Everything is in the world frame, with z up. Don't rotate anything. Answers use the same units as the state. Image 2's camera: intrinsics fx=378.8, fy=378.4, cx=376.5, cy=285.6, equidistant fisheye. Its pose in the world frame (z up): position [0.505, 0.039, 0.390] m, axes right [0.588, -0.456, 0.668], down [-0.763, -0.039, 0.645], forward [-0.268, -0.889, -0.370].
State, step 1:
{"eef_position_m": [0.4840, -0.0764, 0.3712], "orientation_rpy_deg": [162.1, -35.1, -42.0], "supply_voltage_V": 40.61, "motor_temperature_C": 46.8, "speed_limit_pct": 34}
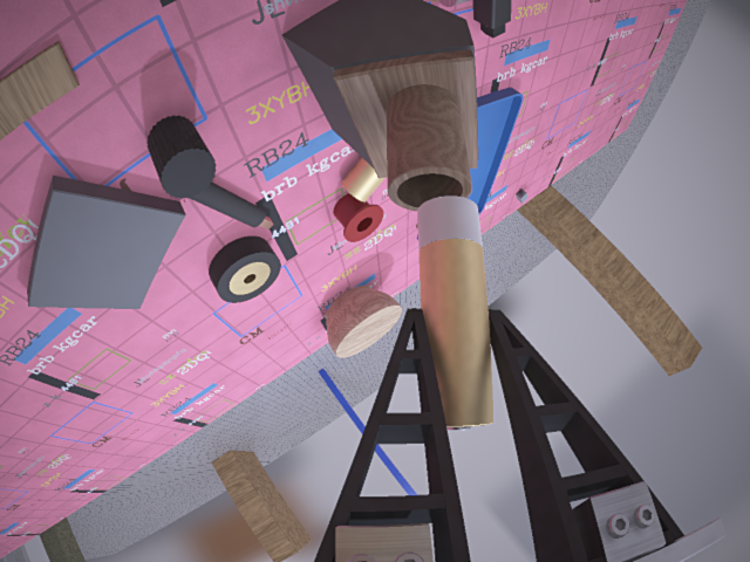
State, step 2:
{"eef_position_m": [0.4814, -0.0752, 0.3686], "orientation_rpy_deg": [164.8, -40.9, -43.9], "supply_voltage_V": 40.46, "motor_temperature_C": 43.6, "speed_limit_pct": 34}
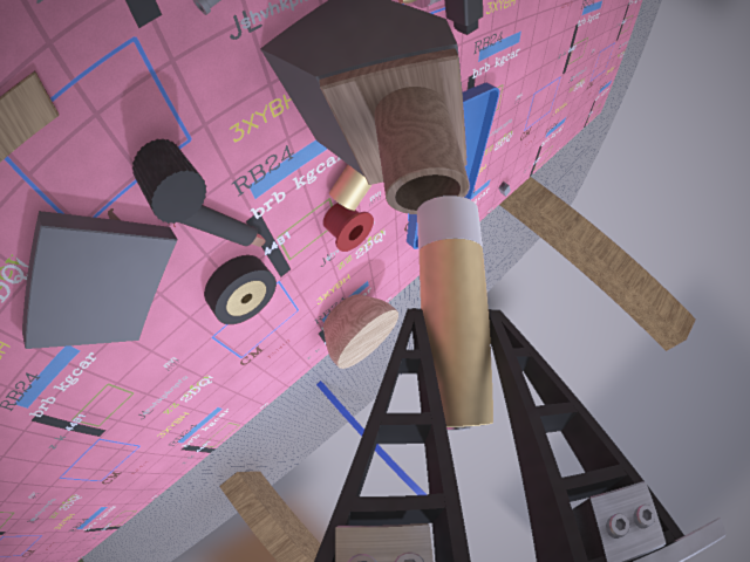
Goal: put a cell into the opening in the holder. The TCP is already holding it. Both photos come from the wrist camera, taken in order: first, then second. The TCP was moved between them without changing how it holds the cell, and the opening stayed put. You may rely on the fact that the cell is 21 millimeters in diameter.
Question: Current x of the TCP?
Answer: 0.4814
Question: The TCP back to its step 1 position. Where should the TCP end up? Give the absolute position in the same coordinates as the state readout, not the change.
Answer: [0.4840, -0.0764, 0.3712]
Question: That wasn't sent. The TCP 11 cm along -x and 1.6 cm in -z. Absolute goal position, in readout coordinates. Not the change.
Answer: [0.3714, -0.0752, 0.3526]
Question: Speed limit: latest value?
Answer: 34%
